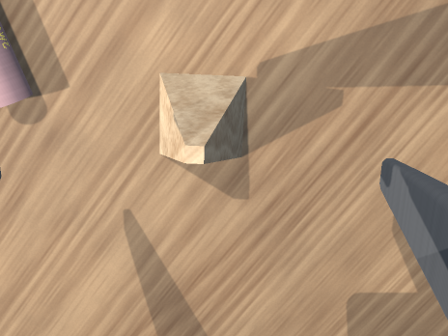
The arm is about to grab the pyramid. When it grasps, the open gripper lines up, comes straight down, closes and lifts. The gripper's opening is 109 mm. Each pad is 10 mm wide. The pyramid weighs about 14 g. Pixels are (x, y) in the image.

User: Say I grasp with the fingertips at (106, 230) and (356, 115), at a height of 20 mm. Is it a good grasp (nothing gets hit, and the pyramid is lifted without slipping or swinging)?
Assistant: No
